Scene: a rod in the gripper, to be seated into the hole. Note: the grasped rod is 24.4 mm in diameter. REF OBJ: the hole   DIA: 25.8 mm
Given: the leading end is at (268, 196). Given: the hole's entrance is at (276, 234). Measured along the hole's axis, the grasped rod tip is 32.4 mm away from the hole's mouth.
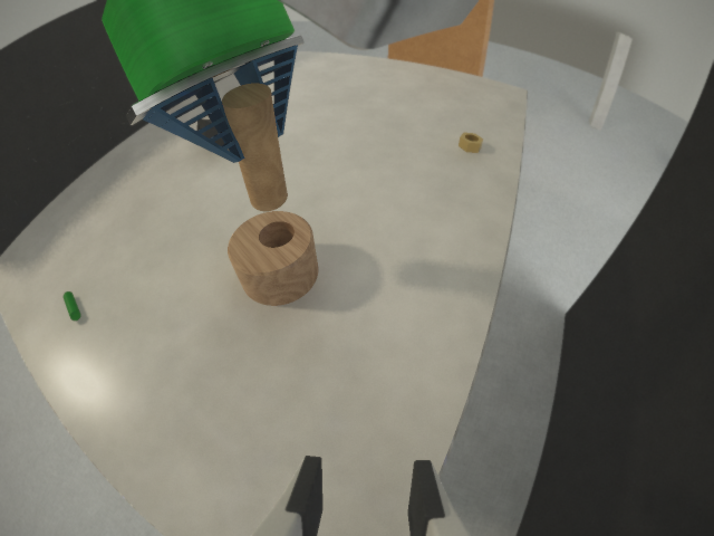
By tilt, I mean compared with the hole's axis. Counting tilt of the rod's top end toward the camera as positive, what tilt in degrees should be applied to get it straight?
-9°
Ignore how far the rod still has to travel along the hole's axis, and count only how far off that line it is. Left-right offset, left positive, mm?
-1 mm
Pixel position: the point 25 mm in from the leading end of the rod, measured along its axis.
(261, 168)
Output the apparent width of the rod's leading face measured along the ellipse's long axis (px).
38 px
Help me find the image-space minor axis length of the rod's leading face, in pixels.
27 px
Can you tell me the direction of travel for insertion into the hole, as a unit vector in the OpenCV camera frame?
[0.01, 0.63, 0.78]
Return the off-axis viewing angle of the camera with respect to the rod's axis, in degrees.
44 deg
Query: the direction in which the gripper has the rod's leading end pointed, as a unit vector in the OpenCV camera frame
[-0.04, 0.51, 0.86]
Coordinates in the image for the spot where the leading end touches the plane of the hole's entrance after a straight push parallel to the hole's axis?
(277, 232)
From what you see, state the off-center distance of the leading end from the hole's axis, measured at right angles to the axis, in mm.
2 mm
